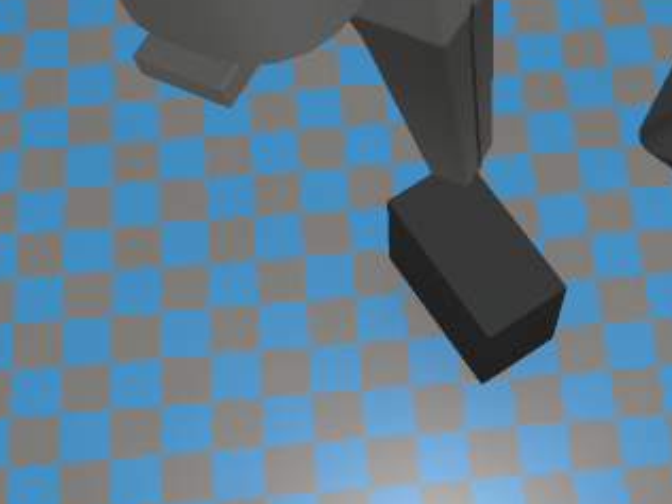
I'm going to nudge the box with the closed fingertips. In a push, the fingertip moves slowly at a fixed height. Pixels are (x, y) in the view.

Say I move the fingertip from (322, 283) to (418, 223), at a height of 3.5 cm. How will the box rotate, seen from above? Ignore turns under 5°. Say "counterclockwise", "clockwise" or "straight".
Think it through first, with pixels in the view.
In the view, it goes mostly right.
The center of mass is at (472, 271). Projected to the push's height, it's at (473, 262).
The push's line passes above the center of mass.
Pushing right, above the center of mass, turns it clockwise.
Answer: clockwise
